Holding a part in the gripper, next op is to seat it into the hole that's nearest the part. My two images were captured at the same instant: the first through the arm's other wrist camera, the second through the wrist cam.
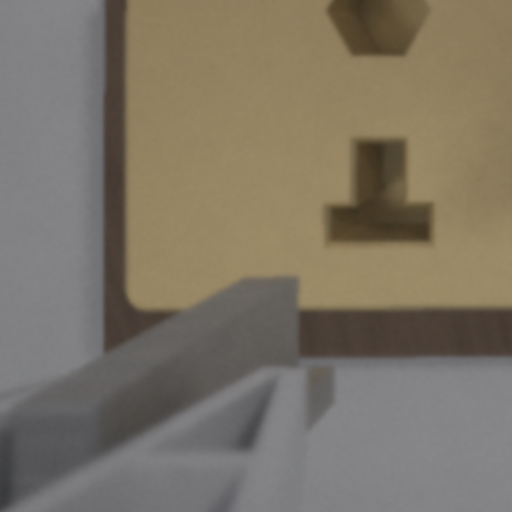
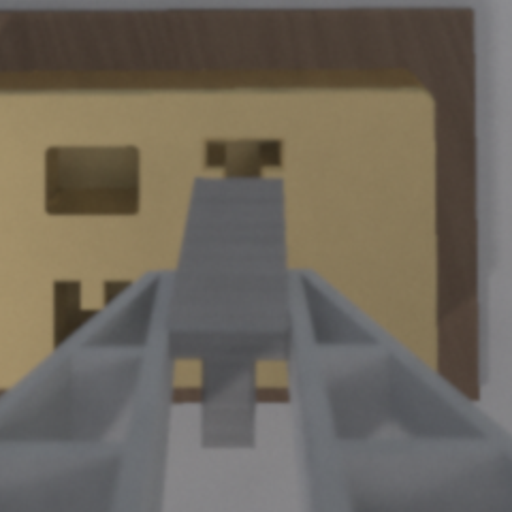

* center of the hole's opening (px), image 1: (378, 192)
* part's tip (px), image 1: (272, 339)
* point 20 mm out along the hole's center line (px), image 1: (333, 218)
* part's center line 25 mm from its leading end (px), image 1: (169, 416)
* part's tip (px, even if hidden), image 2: (239, 220)
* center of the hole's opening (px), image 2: (243, 179)
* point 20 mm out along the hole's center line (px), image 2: (245, 218)
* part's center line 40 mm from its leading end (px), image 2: (228, 370)
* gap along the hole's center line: 44 mm
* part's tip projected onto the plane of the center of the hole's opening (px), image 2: (236, 135)
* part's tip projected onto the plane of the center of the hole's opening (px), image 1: (387, 250)
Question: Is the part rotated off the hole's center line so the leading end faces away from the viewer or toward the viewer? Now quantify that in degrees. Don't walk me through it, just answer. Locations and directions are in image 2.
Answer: toward, 2.0°
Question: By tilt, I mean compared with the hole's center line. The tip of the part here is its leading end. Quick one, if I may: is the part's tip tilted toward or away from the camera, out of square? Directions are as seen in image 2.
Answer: Toward
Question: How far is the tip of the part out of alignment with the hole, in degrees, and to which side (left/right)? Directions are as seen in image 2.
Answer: 2.4 degrees, right
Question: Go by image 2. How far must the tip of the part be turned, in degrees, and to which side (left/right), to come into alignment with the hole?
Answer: 2.4 degrees, left
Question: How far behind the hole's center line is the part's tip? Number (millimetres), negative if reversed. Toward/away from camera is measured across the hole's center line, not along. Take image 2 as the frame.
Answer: -8
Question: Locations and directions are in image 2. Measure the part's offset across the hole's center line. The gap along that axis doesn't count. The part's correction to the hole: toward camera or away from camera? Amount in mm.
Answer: Away from camera, 8 mm.
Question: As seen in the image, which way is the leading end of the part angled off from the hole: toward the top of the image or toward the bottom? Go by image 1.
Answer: bottom
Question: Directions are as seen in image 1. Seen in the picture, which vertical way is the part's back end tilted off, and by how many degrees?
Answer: Up, 2.1°
